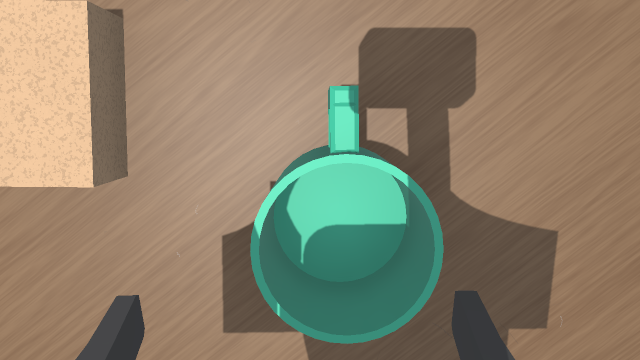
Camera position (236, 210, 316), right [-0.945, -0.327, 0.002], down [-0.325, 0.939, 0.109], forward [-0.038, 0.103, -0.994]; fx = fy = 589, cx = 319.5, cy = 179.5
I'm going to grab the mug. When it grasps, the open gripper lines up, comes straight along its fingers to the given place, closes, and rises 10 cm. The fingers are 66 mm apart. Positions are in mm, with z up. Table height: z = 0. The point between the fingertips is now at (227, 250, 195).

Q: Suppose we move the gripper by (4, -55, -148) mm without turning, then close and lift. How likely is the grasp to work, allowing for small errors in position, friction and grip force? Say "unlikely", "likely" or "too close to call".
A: likely

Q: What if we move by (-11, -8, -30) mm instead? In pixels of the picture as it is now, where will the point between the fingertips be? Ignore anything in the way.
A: (352, 259)

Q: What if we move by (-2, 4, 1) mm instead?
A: (302, 331)
